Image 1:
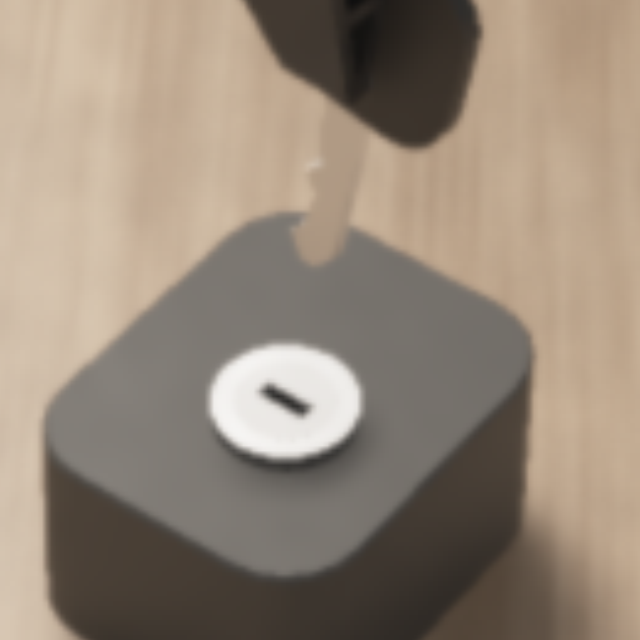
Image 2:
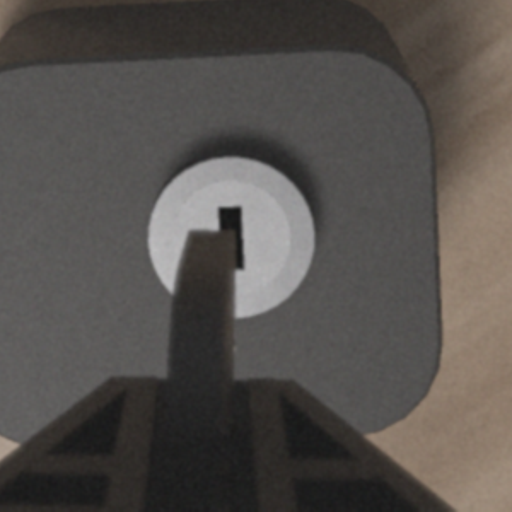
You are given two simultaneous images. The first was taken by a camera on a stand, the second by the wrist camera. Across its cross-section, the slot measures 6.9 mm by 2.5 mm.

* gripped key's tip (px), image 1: (311, 257)
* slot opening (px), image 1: (285, 400)
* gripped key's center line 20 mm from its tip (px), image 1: (340, 138)
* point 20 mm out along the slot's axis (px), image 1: (288, 278)
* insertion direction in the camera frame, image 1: [-0.08, 0.77, 0.64]
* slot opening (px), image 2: (231, 238)
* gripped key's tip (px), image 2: (225, 307)
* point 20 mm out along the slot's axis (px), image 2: (232, 316)
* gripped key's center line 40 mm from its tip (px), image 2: (202, 474)
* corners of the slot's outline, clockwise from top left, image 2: (217, 206), (241, 205), (245, 270), (220, 271)
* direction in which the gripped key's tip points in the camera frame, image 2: [0.05, 0.05, 1.00]
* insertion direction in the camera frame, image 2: [0.02, -0.10, 0.99]
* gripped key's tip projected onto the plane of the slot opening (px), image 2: (224, 211)
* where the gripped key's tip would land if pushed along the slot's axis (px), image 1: (308, 408)

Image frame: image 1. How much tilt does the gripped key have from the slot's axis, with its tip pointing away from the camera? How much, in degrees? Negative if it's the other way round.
4

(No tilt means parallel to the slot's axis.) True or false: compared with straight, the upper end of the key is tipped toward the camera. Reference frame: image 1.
True

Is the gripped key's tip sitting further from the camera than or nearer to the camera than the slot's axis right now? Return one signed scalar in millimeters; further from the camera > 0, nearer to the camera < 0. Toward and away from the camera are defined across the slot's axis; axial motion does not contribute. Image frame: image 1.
-1.3

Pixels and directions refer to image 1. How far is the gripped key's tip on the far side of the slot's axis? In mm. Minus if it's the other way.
-1.3

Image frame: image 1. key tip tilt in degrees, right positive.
-8

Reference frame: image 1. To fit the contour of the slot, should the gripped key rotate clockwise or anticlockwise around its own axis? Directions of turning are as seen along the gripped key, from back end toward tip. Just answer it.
anticlockwise

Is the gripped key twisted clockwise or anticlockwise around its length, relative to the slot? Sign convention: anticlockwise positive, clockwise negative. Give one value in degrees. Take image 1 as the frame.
-4

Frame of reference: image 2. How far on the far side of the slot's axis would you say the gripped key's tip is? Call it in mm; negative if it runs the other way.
-2.8
